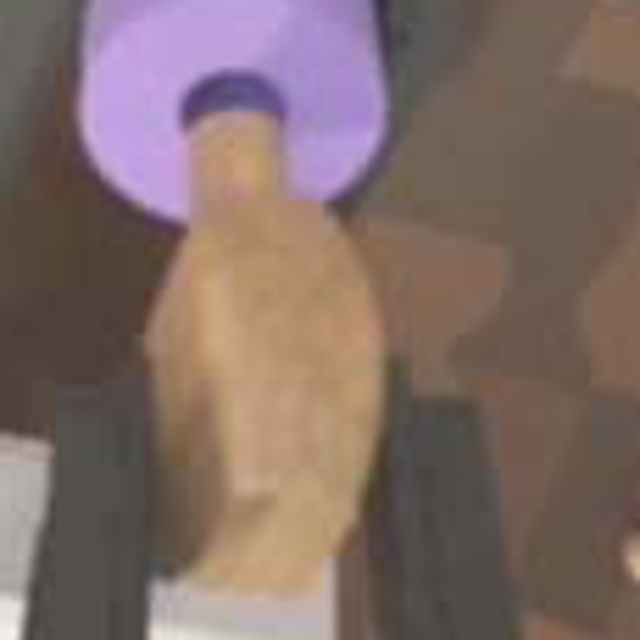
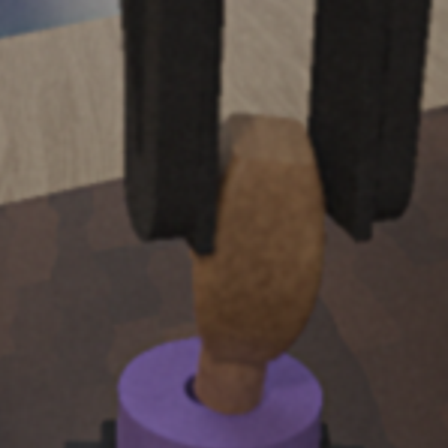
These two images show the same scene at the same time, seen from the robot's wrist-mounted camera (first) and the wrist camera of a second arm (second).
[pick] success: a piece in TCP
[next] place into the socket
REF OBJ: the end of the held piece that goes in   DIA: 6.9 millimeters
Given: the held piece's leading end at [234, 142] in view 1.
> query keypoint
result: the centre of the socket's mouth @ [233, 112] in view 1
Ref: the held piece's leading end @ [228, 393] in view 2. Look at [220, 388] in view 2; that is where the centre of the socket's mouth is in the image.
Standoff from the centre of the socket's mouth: 1 mm
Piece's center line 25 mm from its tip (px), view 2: [265, 166]
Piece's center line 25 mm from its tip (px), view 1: [266, 496]
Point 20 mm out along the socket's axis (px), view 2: [228, 200]
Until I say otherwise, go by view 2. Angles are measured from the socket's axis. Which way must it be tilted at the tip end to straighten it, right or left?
right
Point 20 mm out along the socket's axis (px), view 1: [242, 352]
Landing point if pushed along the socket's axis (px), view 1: [234, 135]
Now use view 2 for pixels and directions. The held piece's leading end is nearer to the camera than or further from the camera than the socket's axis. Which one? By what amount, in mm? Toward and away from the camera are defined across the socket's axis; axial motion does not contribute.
Nearer, 2 mm
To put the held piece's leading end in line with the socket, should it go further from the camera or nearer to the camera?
Further
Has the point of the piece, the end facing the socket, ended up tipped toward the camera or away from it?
Away from it
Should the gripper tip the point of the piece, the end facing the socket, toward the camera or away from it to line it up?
Toward the camera
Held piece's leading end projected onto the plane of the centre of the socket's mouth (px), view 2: [227, 399]
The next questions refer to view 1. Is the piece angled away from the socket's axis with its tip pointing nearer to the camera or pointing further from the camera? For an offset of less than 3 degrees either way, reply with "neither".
Nearer
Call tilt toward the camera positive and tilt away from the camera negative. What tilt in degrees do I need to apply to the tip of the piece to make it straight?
-8°
